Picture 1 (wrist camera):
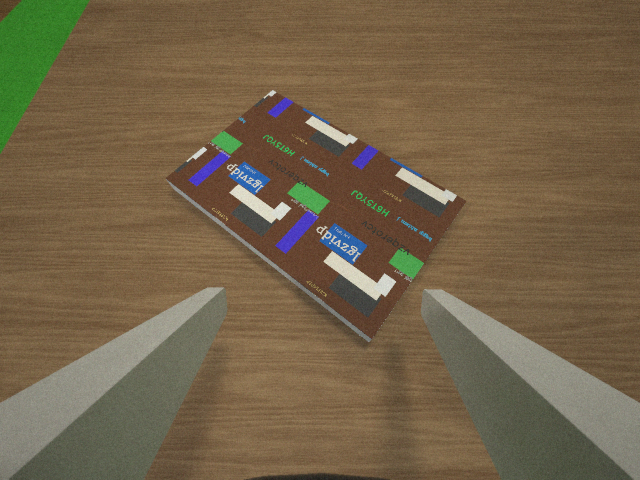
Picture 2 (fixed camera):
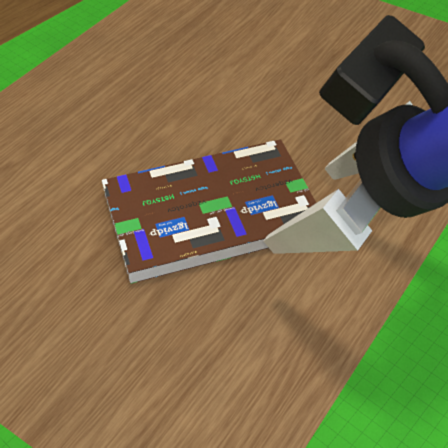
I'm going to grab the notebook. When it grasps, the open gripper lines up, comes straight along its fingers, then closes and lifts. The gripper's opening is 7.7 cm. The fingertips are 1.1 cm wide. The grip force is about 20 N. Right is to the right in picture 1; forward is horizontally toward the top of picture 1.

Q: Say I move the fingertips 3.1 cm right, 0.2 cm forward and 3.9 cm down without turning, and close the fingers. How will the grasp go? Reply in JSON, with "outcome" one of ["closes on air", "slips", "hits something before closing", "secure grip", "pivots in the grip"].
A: {"outcome": "slips"}

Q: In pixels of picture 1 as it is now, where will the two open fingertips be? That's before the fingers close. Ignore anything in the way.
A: [308, 313] and [459, 315]

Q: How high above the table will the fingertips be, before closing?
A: 0.5 cm
